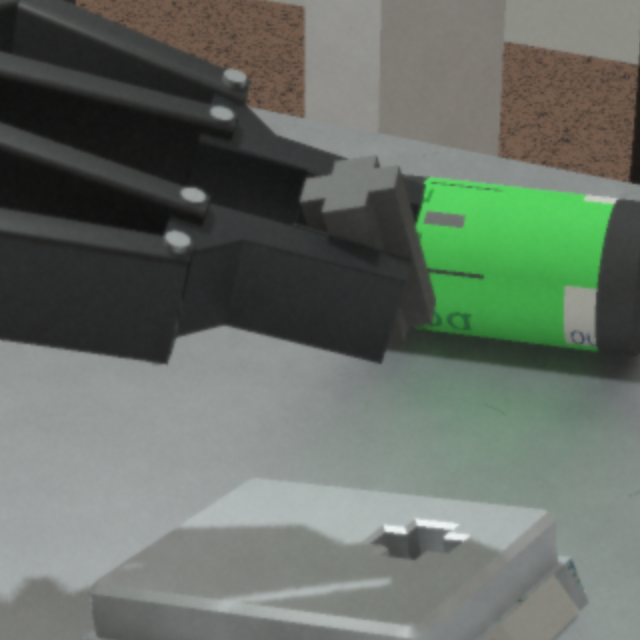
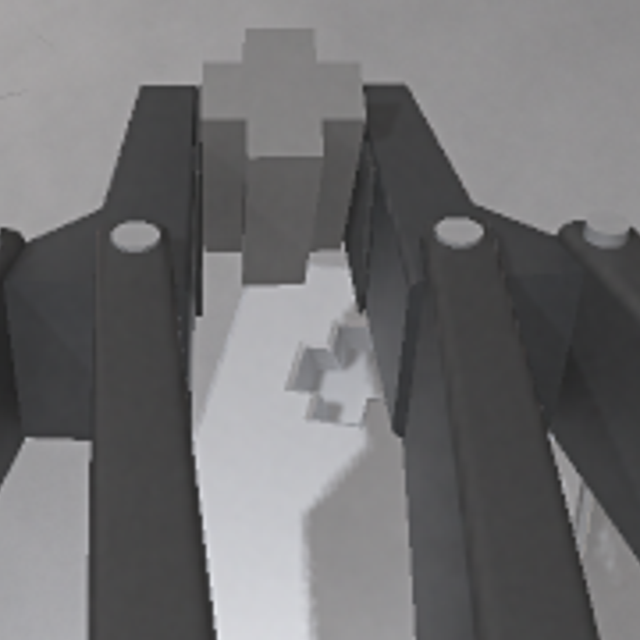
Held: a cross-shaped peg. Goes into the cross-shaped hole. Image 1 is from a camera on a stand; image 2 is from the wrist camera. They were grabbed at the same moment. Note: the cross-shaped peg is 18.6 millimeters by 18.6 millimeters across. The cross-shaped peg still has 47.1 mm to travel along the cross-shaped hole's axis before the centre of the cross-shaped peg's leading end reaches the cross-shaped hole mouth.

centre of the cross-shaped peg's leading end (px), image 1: [389, 318]
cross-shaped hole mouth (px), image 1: [415, 539]
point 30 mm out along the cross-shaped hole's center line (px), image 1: [403, 401]
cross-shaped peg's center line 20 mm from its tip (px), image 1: [364, 232]
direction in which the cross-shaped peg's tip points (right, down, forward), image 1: [0.21, 0.70, 0.68]
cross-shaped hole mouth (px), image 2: [348, 370]
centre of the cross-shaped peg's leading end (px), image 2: [271, 225]
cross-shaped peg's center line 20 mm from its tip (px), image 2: [278, 143]
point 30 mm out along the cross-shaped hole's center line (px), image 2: [306, 280]
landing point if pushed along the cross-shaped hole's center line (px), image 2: [344, 379]
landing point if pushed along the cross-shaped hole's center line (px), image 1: [408, 537]
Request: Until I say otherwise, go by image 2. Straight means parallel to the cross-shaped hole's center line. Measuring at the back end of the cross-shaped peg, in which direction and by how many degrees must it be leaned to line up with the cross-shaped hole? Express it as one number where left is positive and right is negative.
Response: +15°
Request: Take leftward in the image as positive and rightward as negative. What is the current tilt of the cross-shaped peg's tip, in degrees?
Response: 15°
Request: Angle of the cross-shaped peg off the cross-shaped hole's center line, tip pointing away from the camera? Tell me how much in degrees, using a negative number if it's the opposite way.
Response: 12
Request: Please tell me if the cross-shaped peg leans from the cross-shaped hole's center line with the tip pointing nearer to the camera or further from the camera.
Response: further
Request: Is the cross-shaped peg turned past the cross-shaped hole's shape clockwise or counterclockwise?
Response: counterclockwise
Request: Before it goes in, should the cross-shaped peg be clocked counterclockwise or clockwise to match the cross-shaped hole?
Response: clockwise
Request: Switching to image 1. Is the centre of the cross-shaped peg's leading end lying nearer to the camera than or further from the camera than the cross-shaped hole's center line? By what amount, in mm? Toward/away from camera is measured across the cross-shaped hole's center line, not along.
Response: 1 mm further
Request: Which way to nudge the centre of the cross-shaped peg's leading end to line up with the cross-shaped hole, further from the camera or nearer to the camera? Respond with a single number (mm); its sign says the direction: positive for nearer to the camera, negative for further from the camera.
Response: 1
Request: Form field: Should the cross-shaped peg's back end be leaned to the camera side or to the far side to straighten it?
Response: The back end should be leaned 16° to the far side.
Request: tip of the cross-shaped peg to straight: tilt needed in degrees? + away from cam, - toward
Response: -16°
